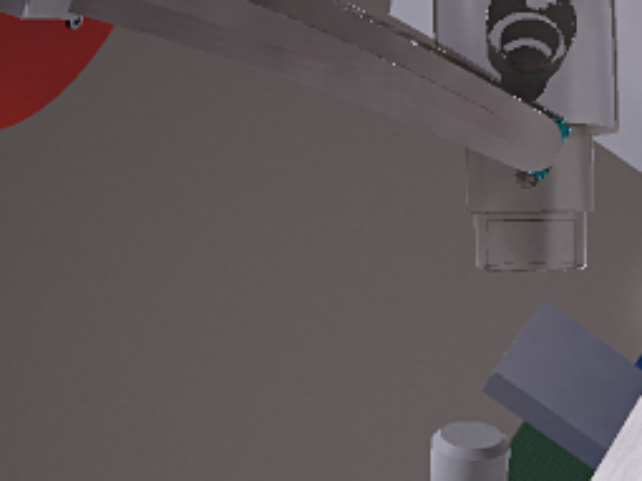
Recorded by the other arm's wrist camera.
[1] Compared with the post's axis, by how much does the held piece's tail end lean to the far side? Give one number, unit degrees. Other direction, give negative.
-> 9
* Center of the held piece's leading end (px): (531, 266)
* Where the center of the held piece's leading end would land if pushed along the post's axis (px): (517, 419)
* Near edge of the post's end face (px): (469, 448)

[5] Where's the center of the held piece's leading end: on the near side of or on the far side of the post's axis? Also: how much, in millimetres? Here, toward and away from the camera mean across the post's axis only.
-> Far side, 8.0 mm
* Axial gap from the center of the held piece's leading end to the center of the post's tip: 30.3 mm
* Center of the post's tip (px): (471, 434)
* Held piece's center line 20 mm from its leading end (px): (529, 155)
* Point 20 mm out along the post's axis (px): (478, 330)

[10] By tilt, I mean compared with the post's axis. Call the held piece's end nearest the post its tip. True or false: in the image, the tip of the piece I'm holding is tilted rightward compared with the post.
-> True
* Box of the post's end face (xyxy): [440, 421, 502, 448]
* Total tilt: 10 deg
